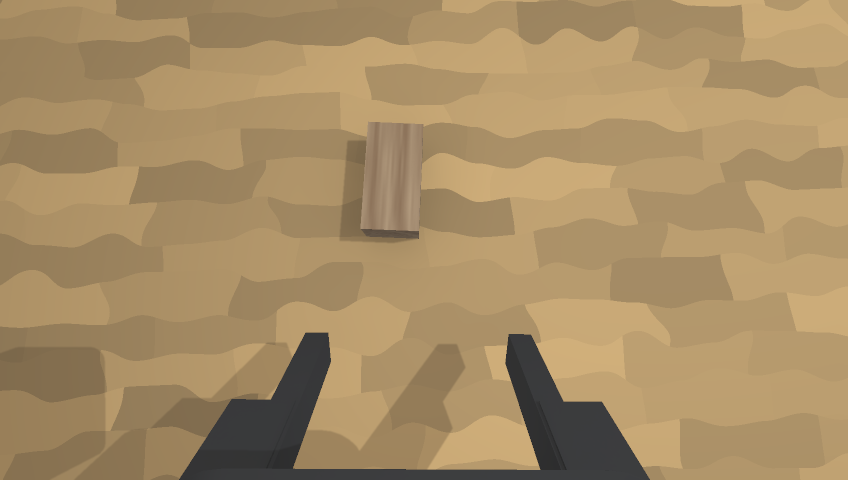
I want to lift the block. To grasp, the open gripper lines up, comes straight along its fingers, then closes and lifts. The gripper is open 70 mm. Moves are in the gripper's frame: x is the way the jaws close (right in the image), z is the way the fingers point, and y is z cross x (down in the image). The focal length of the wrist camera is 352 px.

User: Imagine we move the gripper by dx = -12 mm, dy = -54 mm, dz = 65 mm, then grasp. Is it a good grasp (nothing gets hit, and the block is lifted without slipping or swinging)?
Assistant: Yes
